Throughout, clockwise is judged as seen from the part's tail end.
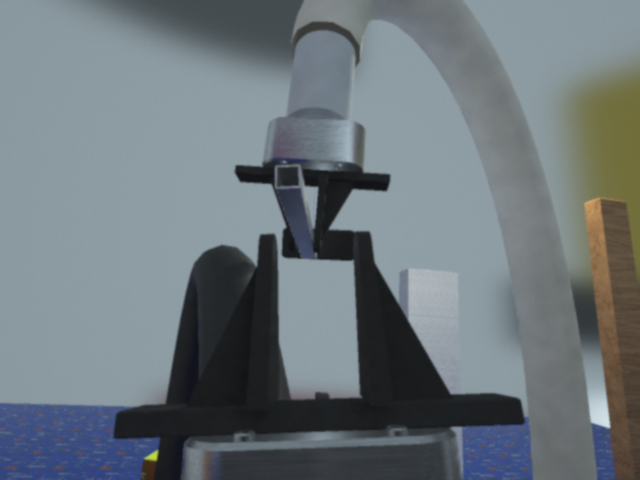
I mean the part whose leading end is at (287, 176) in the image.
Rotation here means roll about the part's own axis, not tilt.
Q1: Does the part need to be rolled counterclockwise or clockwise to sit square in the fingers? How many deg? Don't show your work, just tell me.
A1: 7° counterclockwise
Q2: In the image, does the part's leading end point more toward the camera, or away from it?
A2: Toward
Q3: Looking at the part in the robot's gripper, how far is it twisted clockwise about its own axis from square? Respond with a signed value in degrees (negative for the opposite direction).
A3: +7
